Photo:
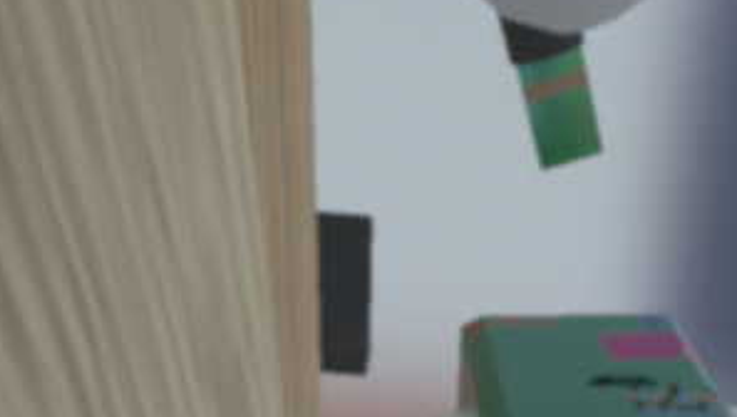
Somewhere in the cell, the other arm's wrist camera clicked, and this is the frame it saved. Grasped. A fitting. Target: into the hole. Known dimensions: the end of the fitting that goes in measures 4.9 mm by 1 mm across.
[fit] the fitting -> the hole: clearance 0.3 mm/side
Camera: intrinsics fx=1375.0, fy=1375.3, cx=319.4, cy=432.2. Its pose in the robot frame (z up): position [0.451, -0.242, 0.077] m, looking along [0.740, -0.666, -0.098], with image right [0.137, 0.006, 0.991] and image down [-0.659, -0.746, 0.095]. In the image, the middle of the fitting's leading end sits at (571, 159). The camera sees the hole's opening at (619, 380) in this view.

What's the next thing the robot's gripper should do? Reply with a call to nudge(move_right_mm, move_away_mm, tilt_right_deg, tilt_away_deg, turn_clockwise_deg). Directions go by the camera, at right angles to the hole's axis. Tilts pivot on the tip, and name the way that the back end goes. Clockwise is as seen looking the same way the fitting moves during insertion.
nudge(4.9, -10.3, 15, 11, 1)
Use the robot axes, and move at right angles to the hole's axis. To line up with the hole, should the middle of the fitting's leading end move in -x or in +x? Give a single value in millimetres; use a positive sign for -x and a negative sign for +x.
10
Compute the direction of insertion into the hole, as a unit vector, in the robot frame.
[-0.25, -0.97, 0.05]
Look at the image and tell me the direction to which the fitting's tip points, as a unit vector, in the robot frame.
[-0.07, -0.95, 0.32]
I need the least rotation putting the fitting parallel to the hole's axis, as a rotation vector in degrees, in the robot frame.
[15, -4, -10]
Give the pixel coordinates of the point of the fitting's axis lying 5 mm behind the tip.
(557, 99)
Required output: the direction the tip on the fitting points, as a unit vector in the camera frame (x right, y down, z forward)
[0.30, 0.78, 0.55]
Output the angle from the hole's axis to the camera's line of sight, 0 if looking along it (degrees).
65.7 degrees
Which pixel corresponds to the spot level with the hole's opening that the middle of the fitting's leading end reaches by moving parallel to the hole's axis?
(559, 322)
